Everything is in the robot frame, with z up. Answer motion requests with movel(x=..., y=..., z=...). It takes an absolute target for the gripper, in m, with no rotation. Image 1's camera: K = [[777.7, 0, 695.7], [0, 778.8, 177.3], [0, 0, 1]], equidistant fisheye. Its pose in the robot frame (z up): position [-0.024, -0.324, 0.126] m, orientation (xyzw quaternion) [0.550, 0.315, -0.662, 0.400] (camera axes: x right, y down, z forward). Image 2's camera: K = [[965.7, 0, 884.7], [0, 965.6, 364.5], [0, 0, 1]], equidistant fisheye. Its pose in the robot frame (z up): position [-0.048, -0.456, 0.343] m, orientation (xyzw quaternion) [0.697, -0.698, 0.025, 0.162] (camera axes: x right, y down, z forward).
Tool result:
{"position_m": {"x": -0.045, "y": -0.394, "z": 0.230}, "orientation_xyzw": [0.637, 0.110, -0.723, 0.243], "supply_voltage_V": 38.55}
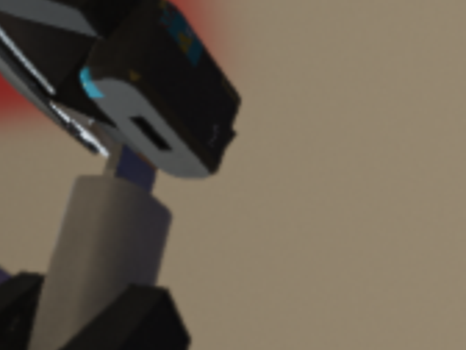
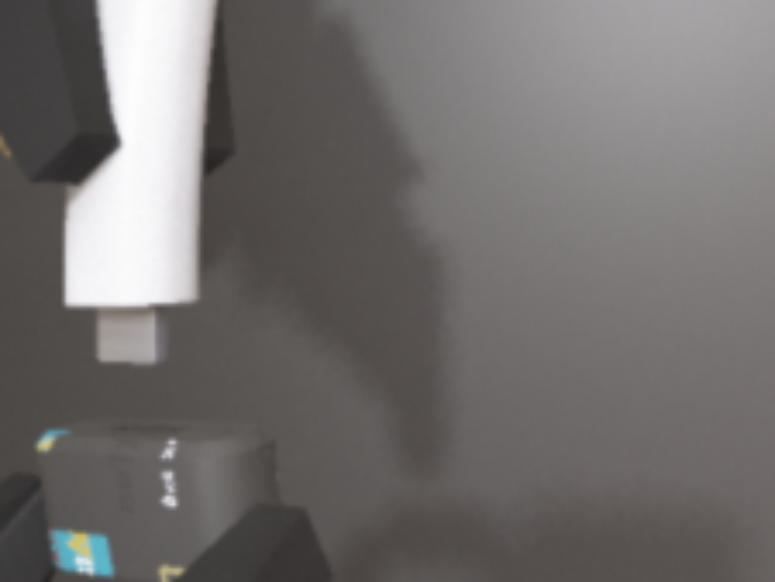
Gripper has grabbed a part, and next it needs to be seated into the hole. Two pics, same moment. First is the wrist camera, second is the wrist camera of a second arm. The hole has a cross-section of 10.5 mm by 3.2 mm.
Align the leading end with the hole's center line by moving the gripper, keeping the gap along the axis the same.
movel(x=-0.045, y=-0.398, z=0.234)
